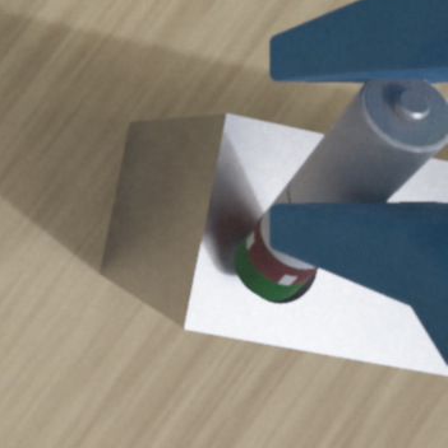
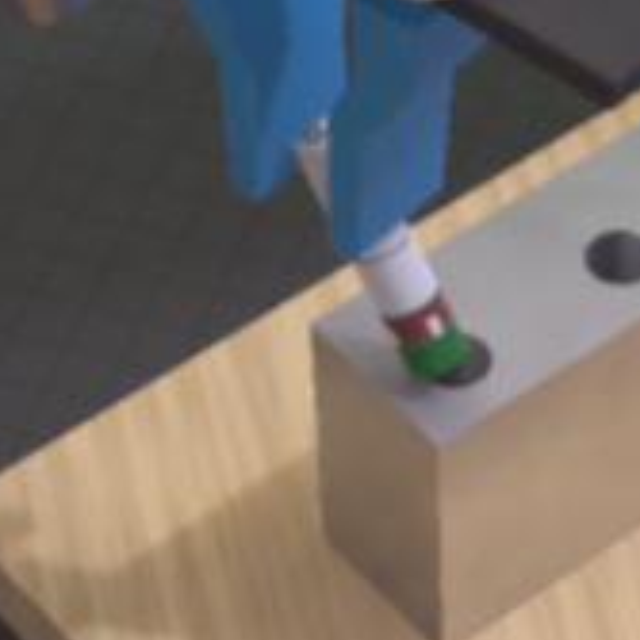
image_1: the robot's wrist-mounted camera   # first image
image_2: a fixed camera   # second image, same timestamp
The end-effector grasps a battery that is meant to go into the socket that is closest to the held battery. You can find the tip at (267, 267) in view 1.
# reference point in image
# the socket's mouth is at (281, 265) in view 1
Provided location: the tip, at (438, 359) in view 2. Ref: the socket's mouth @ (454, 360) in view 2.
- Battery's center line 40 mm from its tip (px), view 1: (391, 127)
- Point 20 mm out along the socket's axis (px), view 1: (346, 285)
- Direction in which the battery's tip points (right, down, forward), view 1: [-0.13, 0.51, 0.85]
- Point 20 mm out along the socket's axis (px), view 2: (453, 277)
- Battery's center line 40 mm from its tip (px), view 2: (332, 150)
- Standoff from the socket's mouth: 3.7 mm
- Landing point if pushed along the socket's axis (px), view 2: (438, 373)
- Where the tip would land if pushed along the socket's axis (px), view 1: (257, 264)
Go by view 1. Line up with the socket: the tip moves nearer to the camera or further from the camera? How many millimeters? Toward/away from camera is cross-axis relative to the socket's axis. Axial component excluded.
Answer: Further, 3.7 mm
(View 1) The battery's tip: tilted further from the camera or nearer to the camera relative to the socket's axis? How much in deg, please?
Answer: Further, 11 deg
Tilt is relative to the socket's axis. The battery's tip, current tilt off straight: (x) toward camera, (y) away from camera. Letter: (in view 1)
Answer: y
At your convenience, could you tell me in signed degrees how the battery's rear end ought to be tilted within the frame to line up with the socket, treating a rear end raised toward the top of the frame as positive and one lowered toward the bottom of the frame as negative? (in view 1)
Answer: -29°
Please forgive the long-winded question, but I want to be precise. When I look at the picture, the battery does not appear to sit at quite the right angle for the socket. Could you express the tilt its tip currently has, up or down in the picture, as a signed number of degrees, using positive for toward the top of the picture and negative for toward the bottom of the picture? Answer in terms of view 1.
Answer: -29°
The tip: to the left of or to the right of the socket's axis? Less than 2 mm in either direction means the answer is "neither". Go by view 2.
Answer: Left
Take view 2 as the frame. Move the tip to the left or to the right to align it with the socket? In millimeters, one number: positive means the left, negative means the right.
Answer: -2.6
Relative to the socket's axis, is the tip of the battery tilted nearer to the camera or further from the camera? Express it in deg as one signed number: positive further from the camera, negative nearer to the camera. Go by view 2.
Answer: -21
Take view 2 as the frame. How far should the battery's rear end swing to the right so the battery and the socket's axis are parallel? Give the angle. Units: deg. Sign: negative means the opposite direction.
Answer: 23
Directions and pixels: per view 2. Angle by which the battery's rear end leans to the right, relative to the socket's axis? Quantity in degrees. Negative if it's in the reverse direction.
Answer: -23
